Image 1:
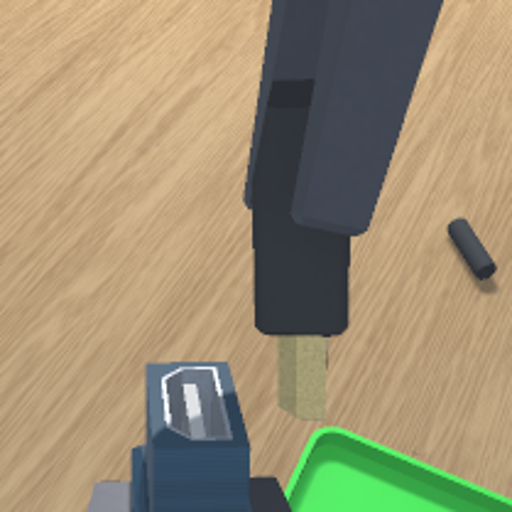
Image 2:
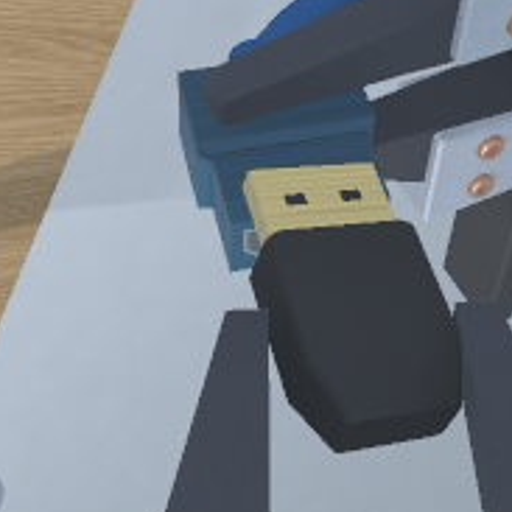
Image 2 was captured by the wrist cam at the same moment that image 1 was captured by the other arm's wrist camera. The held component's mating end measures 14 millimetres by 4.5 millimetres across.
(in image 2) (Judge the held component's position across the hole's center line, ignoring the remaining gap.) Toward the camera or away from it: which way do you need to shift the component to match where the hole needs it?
Away

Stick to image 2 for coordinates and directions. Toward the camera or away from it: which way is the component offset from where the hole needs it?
Toward

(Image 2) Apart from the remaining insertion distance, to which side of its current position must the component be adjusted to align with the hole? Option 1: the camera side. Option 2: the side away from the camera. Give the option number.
2

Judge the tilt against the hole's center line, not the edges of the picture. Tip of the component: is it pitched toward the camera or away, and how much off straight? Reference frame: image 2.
Toward, 4.3°

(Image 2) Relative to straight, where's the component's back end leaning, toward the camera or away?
It's leaning away from the camera.

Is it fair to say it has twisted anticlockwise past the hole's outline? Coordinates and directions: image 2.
No

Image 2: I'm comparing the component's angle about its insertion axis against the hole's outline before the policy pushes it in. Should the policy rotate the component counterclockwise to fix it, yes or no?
Yes.

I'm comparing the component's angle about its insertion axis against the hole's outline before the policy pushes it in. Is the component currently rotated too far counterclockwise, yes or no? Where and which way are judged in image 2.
No.
